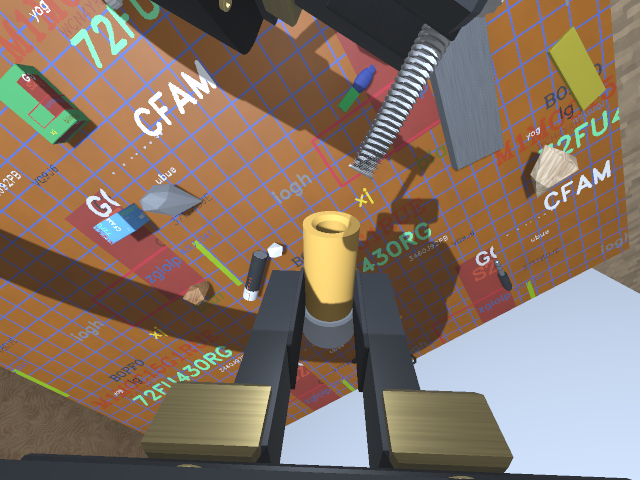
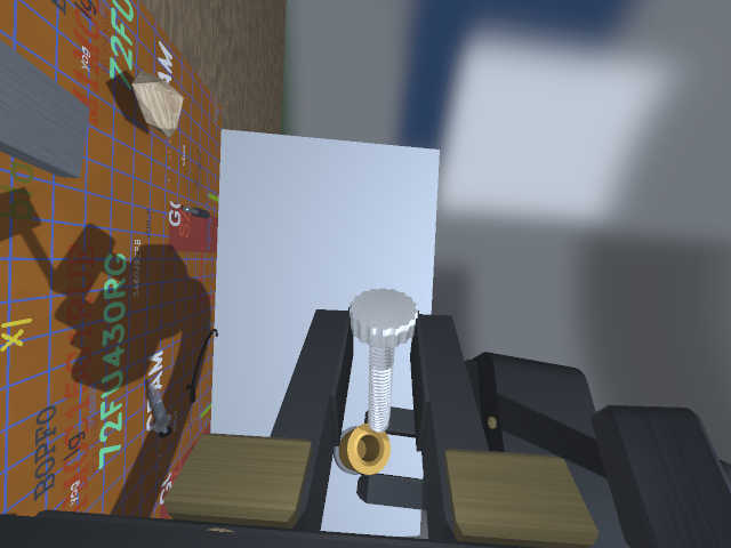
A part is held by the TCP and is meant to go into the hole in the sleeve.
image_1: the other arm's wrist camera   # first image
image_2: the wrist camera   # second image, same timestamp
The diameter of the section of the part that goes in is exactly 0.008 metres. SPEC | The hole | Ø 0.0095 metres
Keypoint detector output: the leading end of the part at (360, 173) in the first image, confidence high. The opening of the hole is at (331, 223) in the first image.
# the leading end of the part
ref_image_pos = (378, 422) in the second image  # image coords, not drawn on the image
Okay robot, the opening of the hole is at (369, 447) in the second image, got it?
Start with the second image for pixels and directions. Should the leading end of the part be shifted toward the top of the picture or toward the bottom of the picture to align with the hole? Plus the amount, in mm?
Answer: 7.6 mm down
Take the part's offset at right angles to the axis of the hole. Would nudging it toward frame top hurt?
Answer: Yes
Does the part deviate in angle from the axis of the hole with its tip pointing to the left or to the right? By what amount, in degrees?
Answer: 9° right
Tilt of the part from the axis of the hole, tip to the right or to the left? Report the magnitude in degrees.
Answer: 9° right
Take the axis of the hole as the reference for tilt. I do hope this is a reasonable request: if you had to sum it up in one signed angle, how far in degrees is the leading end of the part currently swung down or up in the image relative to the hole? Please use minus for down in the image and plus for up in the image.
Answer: -28°
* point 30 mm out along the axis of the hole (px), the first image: (334, 117)
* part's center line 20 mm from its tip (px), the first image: (399, 102)
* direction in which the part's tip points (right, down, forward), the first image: [-0.46, 0.84, 0.27]
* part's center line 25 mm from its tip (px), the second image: (380, 376)
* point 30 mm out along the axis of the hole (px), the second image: (387, 445)
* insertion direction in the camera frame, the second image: [-0.20, 0.53, 0.82]
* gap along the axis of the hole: 15.8 mm
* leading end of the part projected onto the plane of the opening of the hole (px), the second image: (370, 426)
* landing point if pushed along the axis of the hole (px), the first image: (356, 223)
